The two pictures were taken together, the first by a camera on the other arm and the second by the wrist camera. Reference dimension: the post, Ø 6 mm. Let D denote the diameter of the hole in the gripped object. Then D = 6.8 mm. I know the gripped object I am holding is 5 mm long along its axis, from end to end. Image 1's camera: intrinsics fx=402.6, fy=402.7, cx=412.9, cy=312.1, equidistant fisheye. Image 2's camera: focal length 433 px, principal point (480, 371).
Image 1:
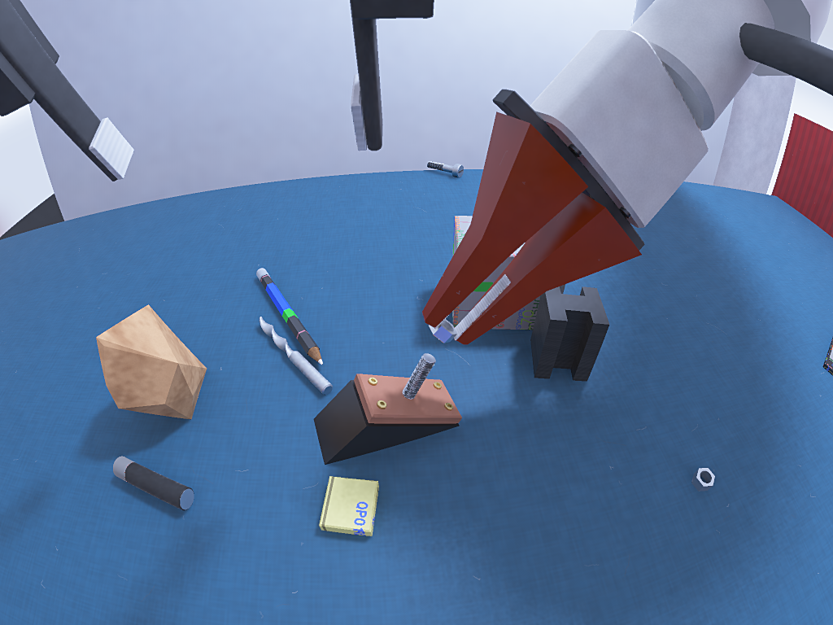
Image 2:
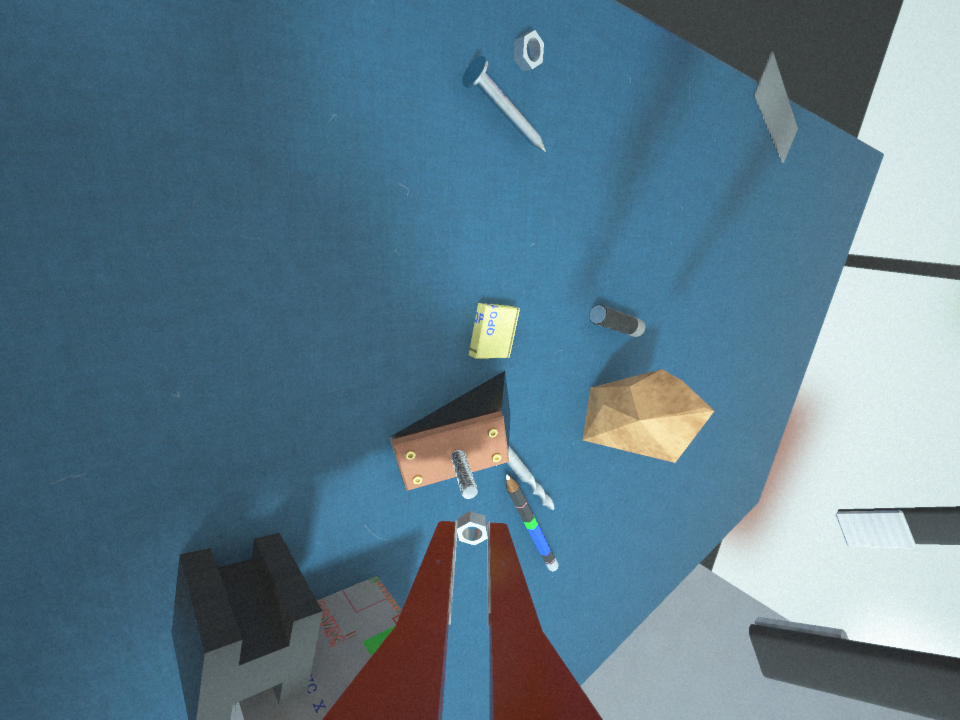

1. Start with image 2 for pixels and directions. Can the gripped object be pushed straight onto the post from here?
No. Tilt the gripped object's tail end 14.4° to the right and 4.0° further from the camera, pivoting on its leading end. Move the gripped object 0.21 cm to the right and 0.42 cm nearer to the camera. Then guide it straight on.
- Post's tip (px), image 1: (429, 357)
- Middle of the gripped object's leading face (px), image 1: (438, 334)
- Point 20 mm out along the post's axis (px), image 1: (451, 318)
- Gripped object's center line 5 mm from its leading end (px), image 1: (447, 325)
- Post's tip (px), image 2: (470, 493)
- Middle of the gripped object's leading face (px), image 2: (472, 522)
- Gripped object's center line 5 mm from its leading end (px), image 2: (472, 533)
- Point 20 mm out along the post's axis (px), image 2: (484, 537)
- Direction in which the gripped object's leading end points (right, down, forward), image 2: [0.01, -0.47, 0.88]
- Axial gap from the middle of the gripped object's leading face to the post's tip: 0.90 cm
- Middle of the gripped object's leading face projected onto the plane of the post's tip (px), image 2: (466, 502)
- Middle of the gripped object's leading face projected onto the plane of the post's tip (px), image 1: (429, 351)
